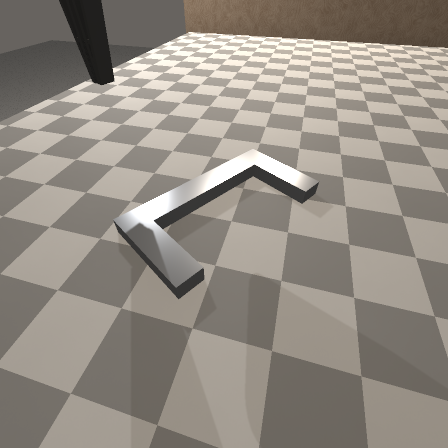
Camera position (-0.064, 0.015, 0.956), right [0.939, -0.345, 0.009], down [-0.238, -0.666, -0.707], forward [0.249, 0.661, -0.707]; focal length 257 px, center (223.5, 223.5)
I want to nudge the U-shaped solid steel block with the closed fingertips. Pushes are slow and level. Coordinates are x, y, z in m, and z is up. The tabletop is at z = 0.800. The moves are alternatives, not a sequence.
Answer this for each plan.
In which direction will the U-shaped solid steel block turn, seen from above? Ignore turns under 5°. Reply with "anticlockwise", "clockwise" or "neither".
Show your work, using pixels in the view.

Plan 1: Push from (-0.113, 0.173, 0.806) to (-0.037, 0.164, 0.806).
Center of mass: (215, 198)
Path: (91, 239) to (189, 224)
Looking along the push, its line passes 0.027 m right of the center of mass.
Pushing on the right turns it counterclockwise.
Answer: anticlockwise

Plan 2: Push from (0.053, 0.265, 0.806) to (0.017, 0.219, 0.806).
Center of mass: (215, 198)
Path: (242, 149) to (227, 176)
The line of the push goes through the center of mass.
The fingertip meets that side 61° from head-on, so it slides along it, and the force ends up left of the center of mass.
That turns it clockwise.
Answer: clockwise
